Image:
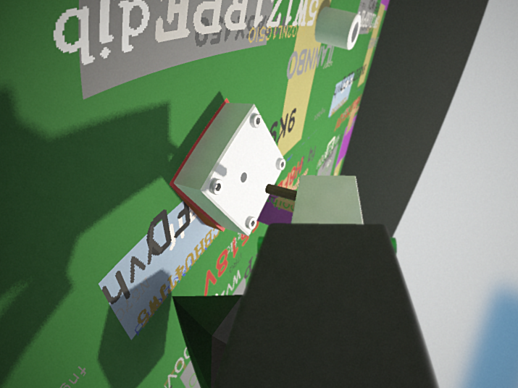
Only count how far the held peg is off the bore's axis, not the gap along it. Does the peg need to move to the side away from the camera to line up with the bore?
Yes

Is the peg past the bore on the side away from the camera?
No

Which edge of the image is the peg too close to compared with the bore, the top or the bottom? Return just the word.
bottom

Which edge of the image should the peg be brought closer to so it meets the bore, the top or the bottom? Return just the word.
top

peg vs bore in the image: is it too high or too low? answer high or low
low
